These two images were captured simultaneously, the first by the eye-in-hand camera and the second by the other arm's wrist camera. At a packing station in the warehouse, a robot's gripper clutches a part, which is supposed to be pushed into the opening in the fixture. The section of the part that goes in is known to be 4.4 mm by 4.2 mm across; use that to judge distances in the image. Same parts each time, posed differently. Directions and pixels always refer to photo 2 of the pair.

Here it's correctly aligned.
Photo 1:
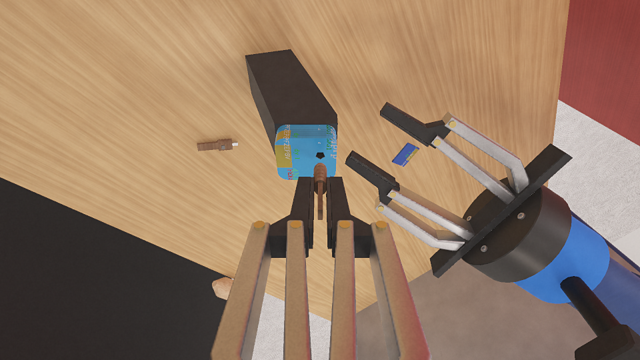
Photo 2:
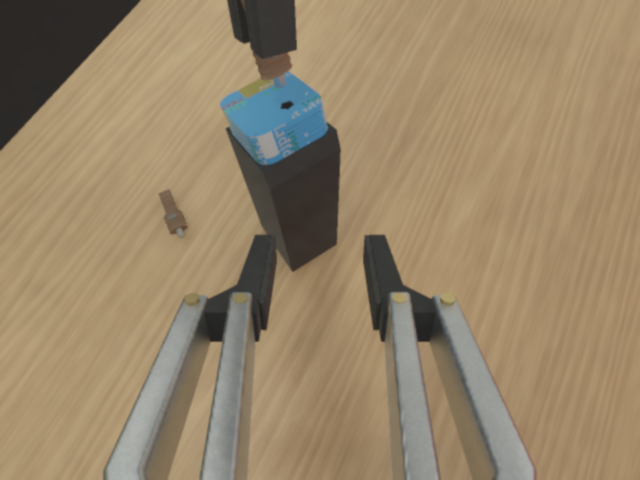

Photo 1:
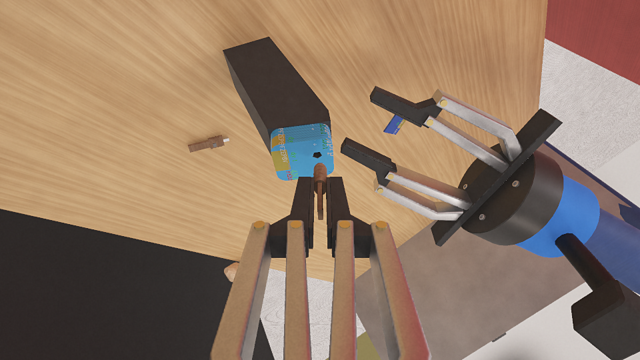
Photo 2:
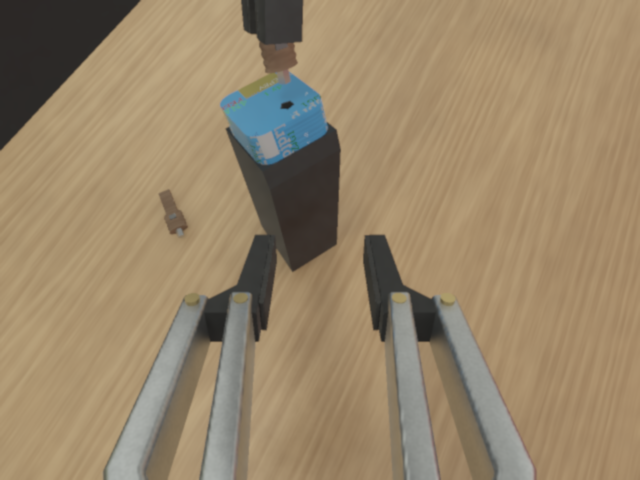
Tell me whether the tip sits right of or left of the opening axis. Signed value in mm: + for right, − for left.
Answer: 1.7
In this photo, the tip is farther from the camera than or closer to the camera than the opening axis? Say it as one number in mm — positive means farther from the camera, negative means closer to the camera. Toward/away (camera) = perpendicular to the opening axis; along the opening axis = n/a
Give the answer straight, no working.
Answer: -0.4
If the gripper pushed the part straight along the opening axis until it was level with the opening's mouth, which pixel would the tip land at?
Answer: (291, 104)

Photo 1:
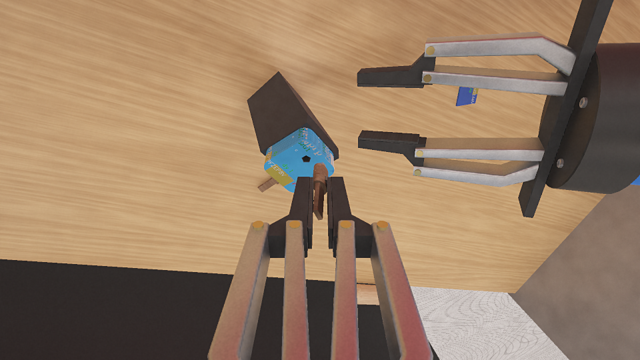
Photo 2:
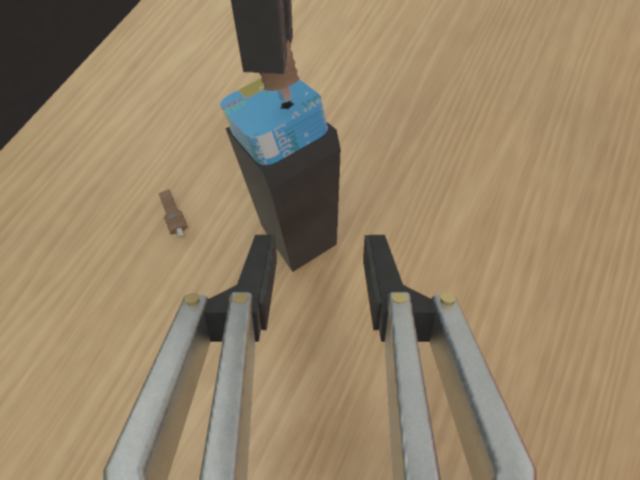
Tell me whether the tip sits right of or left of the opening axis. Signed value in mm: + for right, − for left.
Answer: 0.4
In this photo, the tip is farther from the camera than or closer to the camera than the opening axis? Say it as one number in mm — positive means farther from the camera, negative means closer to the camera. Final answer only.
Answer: -9.6
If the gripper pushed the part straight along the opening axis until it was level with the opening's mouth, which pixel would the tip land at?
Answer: (292, 118)

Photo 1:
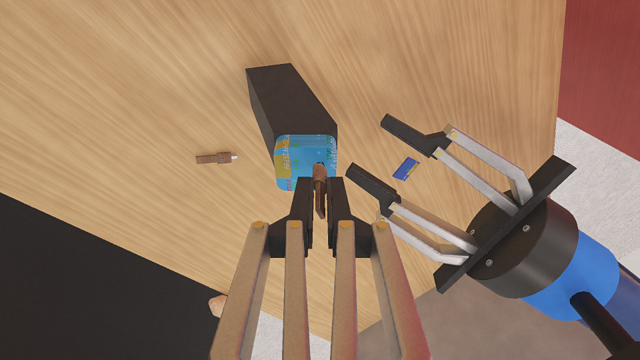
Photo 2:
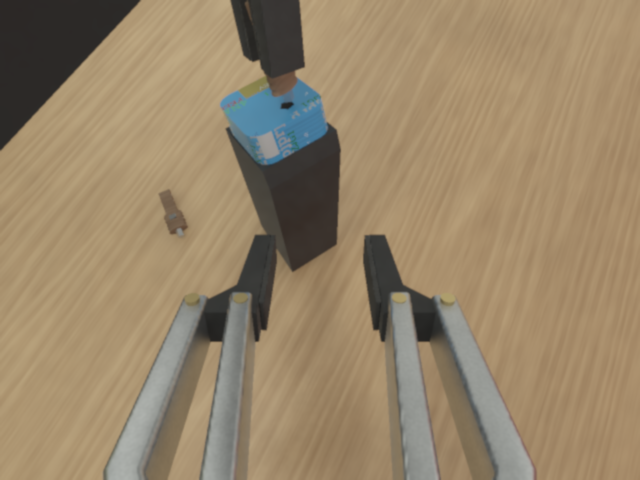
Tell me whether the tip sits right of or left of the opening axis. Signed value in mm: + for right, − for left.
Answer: 1.4
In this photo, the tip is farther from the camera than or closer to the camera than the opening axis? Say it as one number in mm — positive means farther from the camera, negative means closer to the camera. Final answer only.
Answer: 0.4
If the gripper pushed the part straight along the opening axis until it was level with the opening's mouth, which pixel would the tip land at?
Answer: (290, 103)

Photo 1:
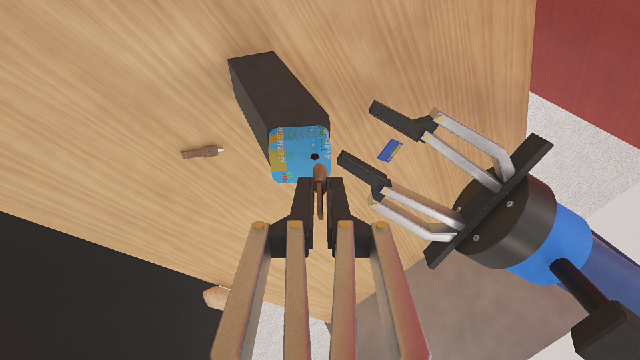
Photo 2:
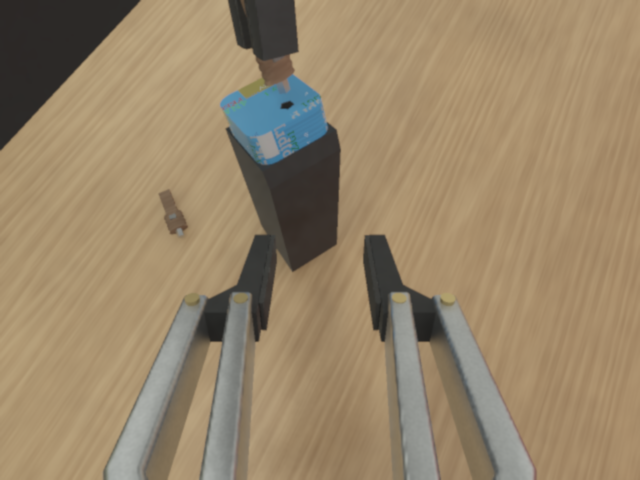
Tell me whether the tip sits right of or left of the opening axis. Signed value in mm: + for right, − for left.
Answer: 0.7
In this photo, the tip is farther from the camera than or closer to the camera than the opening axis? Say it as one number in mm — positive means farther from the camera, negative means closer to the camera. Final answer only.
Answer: -2.4
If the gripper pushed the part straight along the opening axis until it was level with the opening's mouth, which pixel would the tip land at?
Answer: (289, 108)

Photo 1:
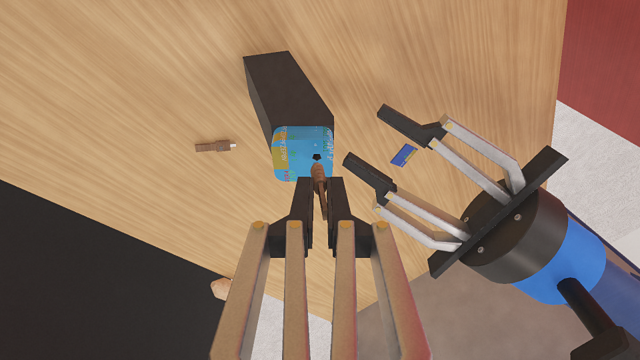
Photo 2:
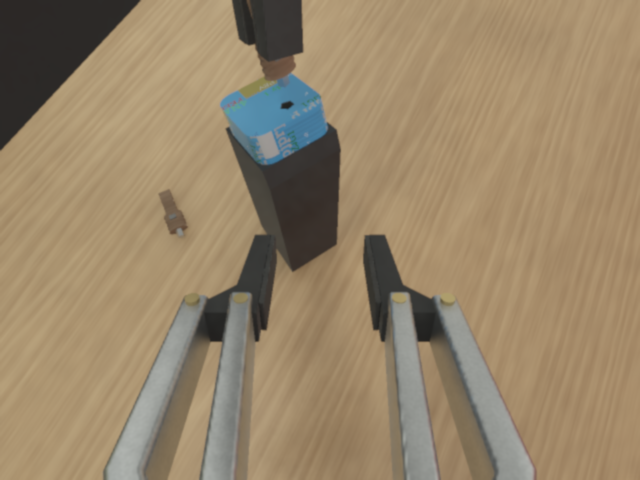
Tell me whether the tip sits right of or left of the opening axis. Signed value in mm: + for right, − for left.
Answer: 1.2
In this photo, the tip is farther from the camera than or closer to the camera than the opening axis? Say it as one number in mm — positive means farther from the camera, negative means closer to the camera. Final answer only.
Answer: 0.9
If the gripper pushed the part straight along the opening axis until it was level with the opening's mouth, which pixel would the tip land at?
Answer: (289, 103)
